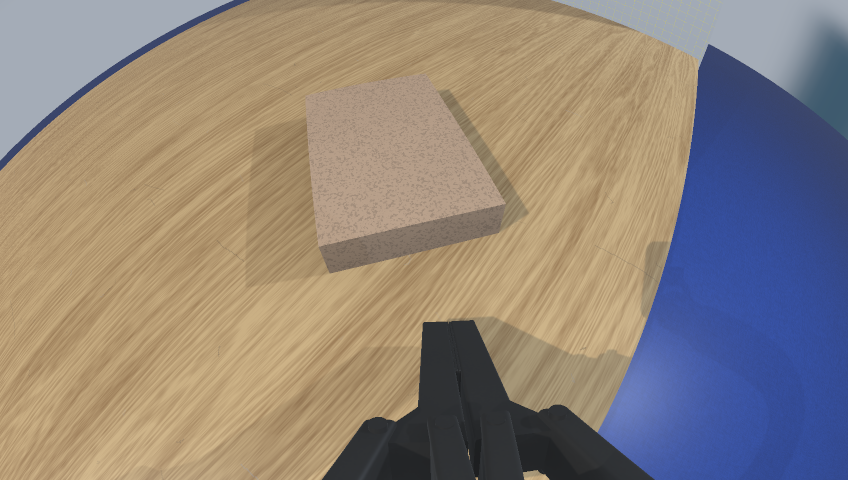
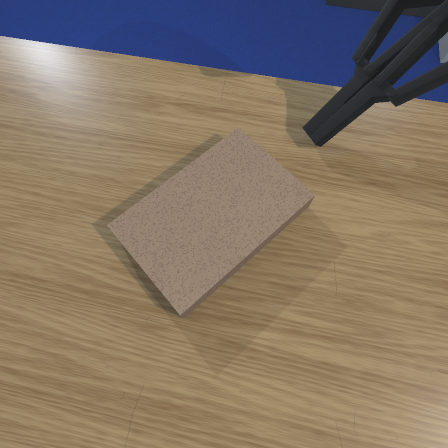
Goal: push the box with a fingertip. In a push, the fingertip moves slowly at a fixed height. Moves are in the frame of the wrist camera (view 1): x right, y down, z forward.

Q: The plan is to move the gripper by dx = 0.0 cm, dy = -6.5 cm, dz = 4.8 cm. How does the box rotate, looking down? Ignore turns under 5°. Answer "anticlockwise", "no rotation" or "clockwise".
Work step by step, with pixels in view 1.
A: The push goes from (448, 337) to (442, 187).
In view 1, it goes mostly up.
The center of mass is at (386, 150).
The push's line passes right of the center of mass.
Pushing up, right of the center of mass, turns it counterclockwise.
Answer: anticlockwise

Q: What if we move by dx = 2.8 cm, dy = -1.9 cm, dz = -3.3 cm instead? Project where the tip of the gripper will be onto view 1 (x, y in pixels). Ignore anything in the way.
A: (547, 300)

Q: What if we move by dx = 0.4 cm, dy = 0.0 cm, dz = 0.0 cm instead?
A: (458, 336)

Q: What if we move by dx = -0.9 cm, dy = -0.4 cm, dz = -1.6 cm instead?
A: (425, 337)

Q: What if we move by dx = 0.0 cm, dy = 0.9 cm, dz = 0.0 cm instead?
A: (449, 358)
